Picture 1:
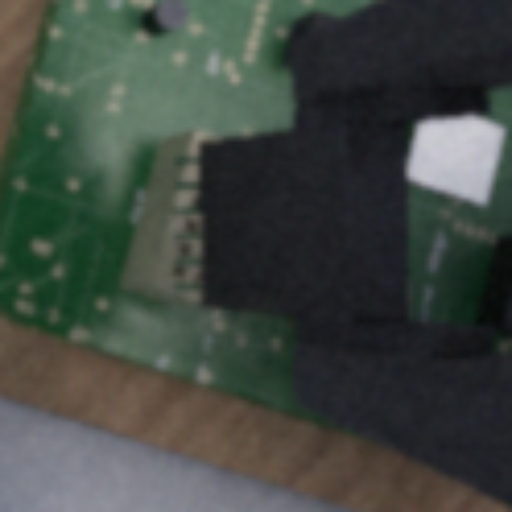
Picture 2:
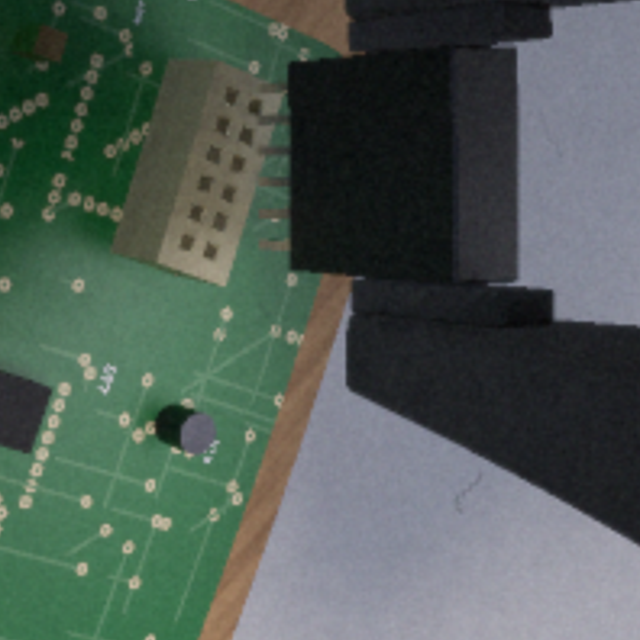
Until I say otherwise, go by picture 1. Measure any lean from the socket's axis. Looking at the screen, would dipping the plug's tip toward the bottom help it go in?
Yes
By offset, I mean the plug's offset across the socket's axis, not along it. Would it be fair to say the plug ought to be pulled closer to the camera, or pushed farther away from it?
pushed
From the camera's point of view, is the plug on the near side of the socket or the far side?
The near side.
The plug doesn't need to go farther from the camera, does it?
Yes, it does.
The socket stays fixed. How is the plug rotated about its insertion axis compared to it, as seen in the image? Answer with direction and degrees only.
counterclockwise 19 degrees
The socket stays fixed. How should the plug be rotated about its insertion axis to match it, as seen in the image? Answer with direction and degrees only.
clockwise 19 degrees
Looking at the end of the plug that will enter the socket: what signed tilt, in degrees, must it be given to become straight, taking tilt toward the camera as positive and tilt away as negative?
-3°
